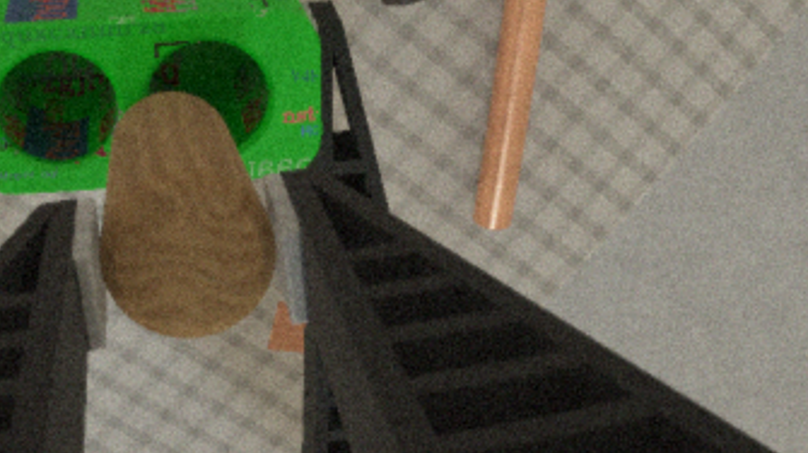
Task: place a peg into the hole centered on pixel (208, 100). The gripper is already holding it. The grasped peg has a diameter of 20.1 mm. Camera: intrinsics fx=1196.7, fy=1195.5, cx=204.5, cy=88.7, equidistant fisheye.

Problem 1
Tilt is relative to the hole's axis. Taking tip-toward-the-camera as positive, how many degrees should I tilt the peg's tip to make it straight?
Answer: 13.5 degrees

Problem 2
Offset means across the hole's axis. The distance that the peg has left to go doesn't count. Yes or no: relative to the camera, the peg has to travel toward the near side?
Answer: Yes

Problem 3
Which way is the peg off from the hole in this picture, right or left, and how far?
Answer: Left, 8 mm

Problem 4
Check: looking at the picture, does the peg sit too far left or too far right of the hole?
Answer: Too far left

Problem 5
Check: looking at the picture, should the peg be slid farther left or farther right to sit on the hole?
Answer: Farther right
